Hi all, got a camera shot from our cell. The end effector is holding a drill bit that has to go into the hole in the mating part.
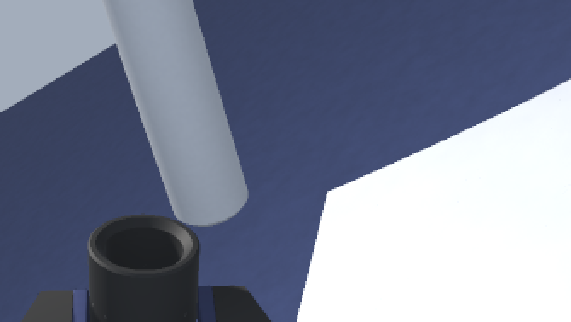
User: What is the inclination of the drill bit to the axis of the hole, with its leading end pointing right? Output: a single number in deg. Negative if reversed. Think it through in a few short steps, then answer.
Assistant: Leading end at (212, 207)
20 mm back along its center line: (174, 88)
If it were straight, that would be at (219, 80)
The difference has a component of 45.0 px left
At about 7.47 px/mm, that's 45.0 / 7.47 = 6.0 mm
Its rear end leans asin(6.0 / 20) = 17° that way, so its leading end points right
Answer: 17
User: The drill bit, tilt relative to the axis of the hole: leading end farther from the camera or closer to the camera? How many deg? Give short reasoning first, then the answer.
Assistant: If it were straight, the drill bit would be seen about 59° from end-on
It's seen about 57° from end-on
Its rear end leans 59 - 57 = 2° closer to the camera, so its leading end points farther from the camera
Answer: farther, 2°
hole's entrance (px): (143, 242)
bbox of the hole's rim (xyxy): [103, 221, 184, 265]
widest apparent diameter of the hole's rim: 80 px
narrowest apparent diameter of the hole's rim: 44 px
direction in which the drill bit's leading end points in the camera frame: [0.27, 0.90, 0.33]
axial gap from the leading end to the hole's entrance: 7.3 mm
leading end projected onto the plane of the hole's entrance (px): (210, 248)
